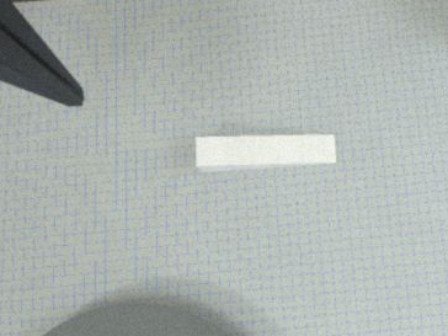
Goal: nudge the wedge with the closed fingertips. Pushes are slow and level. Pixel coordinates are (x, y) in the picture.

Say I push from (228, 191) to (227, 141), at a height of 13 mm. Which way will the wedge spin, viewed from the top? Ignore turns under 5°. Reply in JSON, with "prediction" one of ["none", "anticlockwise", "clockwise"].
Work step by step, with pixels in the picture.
In the picture, it goes mostly up.
The center of mass is at (251, 152).
The push's line passes left of the center of mass.
Pushing up, left of the center of mass, turns it clockwise.
Answer: {"prediction": "clockwise"}
